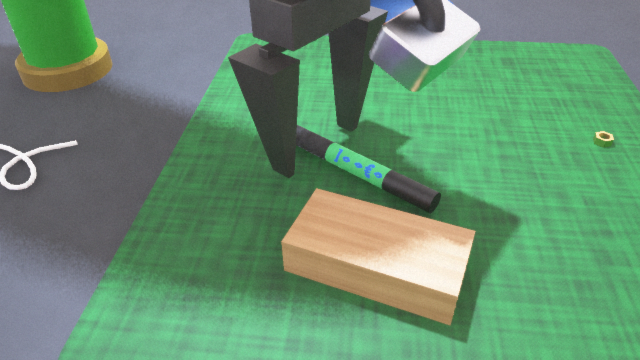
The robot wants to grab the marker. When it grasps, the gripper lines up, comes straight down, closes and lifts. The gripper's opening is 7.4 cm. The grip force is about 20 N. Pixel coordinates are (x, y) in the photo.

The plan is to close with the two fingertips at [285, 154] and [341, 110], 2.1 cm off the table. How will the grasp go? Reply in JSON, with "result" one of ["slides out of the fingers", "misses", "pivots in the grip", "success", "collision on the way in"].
{"result": "misses"}
